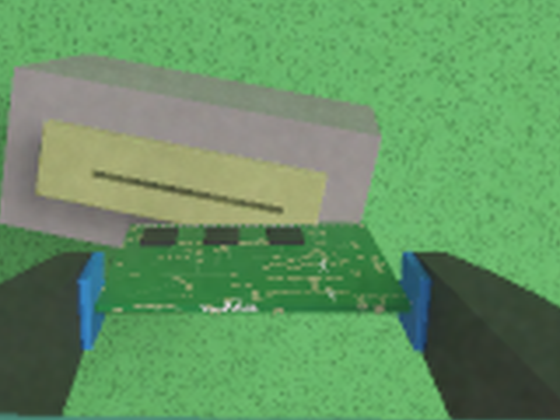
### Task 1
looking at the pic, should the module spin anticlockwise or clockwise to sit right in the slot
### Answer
clockwise

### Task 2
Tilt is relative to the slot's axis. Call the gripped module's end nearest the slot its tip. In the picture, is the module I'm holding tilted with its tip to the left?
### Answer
Yes

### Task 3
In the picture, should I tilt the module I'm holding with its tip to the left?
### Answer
No

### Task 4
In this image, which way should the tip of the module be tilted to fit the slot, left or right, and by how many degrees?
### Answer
Right, 6 degrees

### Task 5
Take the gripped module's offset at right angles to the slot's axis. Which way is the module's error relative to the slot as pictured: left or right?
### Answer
Right

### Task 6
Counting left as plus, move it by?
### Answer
21.3 mm

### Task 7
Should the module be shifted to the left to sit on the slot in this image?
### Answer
Yes
